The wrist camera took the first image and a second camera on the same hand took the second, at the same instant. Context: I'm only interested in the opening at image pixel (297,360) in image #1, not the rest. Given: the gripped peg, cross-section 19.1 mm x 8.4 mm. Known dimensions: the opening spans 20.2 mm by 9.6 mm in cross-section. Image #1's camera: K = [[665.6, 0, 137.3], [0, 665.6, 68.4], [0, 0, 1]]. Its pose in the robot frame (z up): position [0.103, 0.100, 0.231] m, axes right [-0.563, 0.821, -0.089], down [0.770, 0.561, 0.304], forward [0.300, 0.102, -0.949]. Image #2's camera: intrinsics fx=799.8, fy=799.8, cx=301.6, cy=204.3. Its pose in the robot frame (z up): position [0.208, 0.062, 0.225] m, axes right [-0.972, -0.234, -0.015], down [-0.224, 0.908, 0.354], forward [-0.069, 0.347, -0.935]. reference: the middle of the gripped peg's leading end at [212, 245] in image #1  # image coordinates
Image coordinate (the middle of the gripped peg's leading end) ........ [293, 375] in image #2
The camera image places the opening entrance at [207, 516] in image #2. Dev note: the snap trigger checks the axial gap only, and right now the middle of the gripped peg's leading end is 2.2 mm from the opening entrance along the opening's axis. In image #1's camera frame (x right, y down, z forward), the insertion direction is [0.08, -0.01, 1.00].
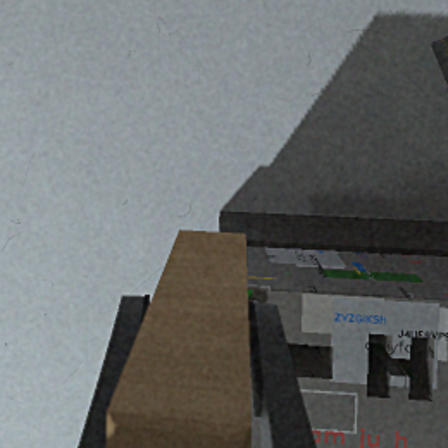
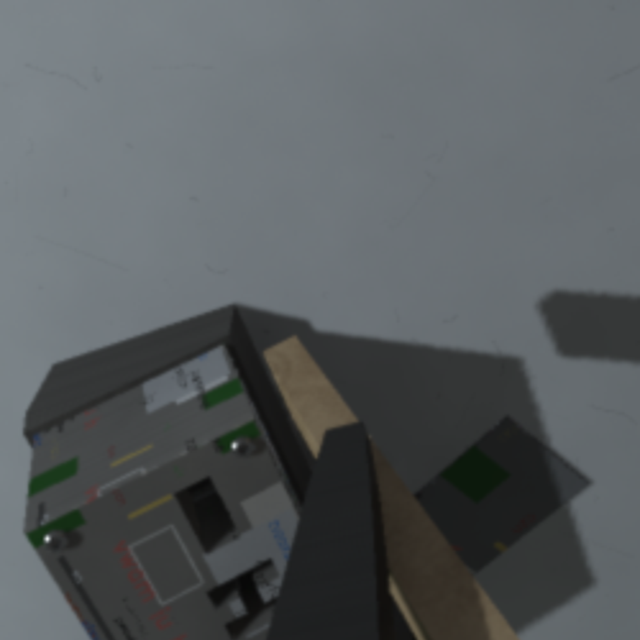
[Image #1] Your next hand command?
Tilt the gripped peg's tail end 3° right and 2° away from the camera, pivoting on its leading end. Move the gripped peg 16.0 mm right and 38.7 mm away from the camera. Then slide it straight in.
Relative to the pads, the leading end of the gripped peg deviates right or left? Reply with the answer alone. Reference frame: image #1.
Right
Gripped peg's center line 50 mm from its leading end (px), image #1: [202, 303]
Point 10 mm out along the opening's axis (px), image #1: [303, 377]
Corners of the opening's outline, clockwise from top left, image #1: [263, 342], [333, 346], [332, 379], [262, 374]
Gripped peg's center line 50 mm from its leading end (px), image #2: [360, 480]
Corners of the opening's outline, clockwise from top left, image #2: [173, 493], [209, 475], [241, 537], [206, 555]
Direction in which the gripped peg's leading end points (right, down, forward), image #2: [-0.25, -0.17, 0.95]
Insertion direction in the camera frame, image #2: [-0.26, -0.24, 0.94]
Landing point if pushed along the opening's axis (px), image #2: [290, 371]
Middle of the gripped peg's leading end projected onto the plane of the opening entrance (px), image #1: [211, 243]
